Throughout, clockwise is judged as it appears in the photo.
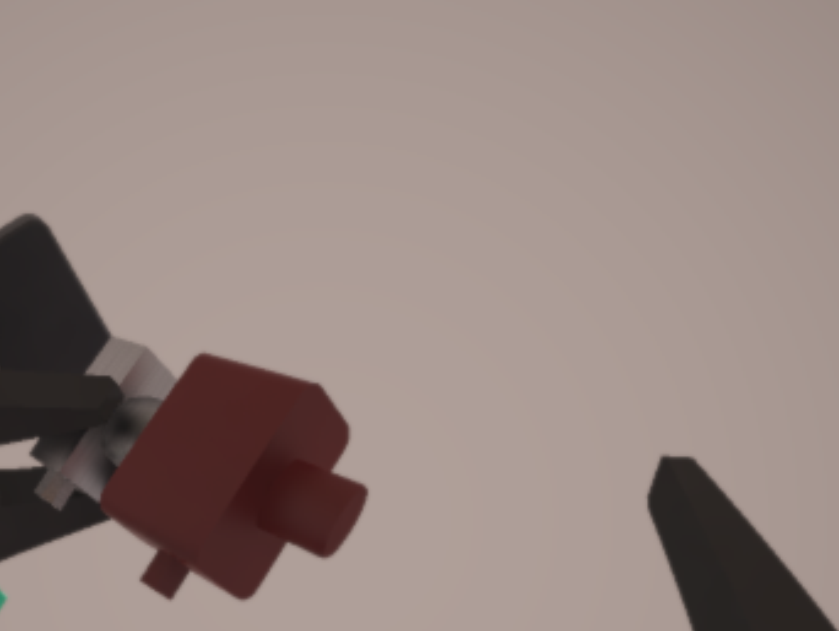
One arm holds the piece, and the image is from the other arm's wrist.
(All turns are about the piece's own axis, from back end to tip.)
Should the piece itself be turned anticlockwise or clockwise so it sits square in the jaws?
Clockwise

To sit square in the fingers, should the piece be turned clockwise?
Yes
